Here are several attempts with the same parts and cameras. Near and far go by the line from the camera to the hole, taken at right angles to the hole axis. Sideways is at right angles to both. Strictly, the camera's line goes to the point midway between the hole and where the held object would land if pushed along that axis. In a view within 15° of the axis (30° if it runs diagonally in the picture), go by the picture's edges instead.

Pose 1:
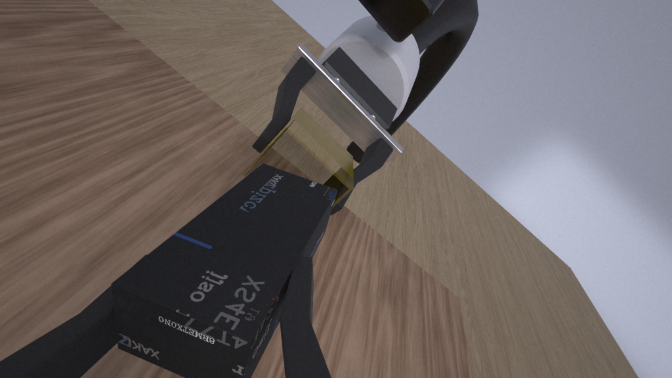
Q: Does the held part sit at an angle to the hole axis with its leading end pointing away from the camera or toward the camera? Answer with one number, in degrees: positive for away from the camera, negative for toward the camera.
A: -7
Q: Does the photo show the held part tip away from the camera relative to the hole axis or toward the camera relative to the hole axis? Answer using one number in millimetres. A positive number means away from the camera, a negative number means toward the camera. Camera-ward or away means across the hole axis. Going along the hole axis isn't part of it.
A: +2.3
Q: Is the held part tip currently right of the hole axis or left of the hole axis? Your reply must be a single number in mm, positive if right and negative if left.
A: +1.7
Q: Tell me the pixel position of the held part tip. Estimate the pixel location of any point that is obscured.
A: [294, 199]
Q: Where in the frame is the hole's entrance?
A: [297, 181]
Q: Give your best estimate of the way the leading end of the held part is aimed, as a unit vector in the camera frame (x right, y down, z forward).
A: [0.24, -0.42, 0.88]
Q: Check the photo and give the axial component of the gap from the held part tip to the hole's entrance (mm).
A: 14.6 mm

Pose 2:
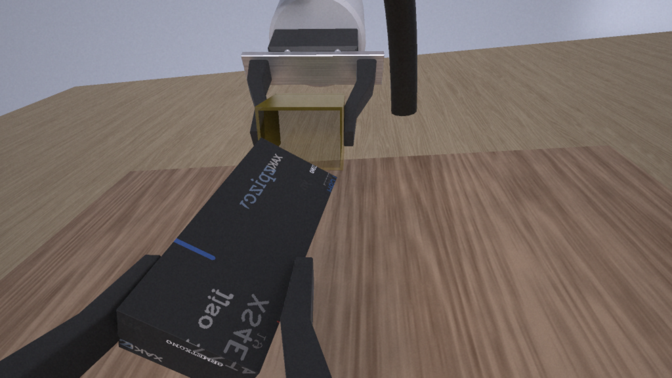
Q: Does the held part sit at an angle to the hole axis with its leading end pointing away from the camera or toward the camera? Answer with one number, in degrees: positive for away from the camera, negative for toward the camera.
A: -18
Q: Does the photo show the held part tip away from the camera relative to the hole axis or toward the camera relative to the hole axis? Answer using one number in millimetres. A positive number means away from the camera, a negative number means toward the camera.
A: +7.0
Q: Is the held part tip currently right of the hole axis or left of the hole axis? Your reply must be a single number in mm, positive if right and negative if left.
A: +3.4
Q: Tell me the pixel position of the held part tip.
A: [290, 177]
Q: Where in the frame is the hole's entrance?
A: [300, 140]
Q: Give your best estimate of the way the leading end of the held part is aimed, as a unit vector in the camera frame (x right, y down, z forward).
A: [0.23, -0.61, 0.76]
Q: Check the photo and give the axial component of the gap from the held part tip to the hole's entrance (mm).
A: 32.2 mm

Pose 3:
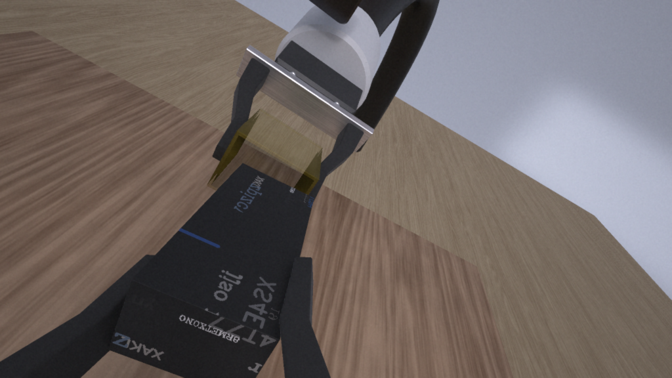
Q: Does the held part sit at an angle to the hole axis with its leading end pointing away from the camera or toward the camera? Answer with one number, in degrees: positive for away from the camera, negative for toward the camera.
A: 0
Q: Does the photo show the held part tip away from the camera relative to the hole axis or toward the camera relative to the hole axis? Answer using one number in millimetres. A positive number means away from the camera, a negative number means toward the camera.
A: +1.5
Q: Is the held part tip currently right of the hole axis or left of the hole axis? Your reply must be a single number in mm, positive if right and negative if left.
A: +6.2
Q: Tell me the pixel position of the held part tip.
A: [268, 202]
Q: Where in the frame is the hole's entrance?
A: [262, 182]
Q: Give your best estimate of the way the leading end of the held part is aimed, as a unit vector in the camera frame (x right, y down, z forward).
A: [0.03, -0.39, 0.92]
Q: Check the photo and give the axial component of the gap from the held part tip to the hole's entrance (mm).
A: 12.9 mm

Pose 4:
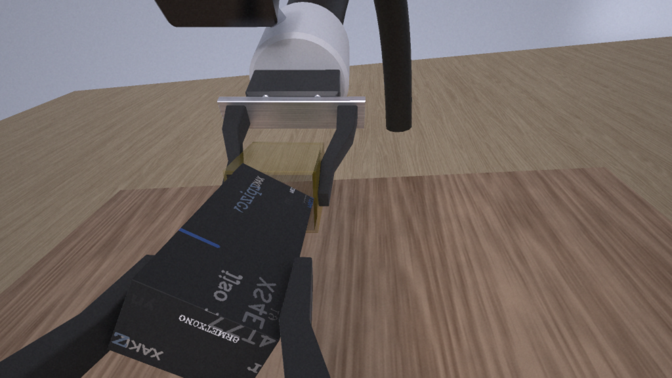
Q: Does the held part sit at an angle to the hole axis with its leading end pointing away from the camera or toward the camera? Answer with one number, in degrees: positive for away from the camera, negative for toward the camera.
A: 0
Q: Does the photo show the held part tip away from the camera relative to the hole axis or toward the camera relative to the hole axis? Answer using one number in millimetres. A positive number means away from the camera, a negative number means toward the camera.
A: -4.7
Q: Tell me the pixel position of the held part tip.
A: [268, 202]
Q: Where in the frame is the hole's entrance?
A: [271, 203]
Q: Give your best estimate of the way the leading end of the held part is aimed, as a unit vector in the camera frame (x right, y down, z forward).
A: [0.03, -0.39, 0.92]
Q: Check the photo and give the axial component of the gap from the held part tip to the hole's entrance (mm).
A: 9.0 mm

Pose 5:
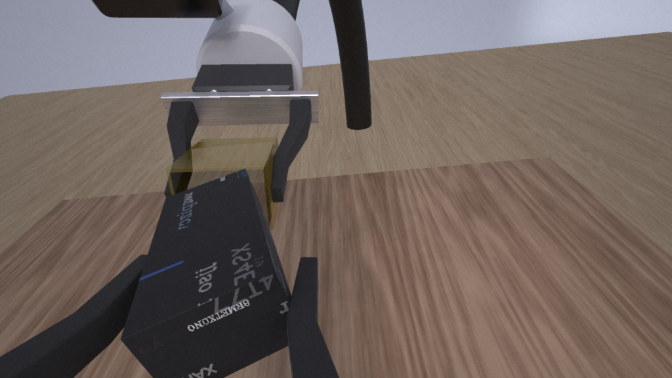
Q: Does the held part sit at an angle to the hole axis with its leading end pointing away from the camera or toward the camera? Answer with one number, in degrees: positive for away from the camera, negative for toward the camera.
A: +9
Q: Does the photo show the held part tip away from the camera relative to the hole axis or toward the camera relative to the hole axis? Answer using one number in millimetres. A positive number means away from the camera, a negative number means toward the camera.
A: -0.1
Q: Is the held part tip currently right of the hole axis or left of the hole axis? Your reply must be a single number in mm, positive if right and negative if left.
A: -0.5
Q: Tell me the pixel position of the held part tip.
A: [218, 205]
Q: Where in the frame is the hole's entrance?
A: [221, 201]
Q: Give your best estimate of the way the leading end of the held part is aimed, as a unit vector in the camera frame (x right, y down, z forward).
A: [-0.34, -0.36, 0.87]
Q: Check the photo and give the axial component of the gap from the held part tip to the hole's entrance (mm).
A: 5.3 mm
